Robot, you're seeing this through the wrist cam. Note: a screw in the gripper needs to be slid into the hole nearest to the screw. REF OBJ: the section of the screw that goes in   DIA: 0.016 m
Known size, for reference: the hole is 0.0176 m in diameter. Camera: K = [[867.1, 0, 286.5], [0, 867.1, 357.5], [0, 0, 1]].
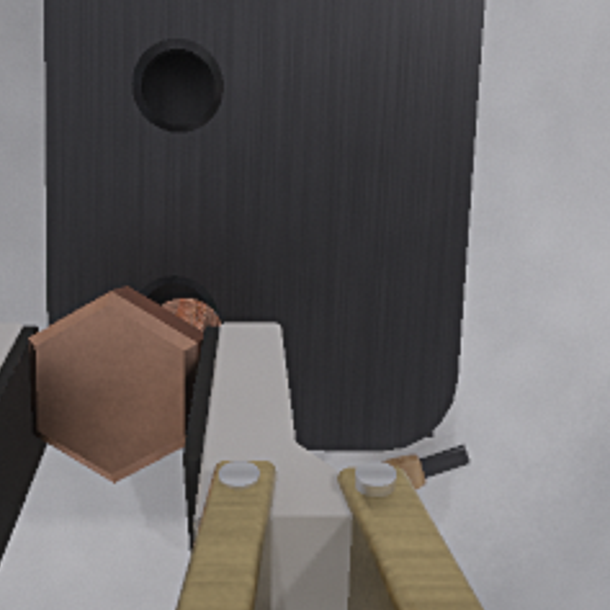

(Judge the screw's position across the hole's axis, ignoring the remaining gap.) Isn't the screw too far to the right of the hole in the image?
Yes

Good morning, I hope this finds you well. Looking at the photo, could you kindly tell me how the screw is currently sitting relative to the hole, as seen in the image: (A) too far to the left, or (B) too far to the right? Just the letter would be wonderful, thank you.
B

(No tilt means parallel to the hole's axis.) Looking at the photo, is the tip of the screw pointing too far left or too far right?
It's pointing too far right.

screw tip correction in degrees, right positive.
-9
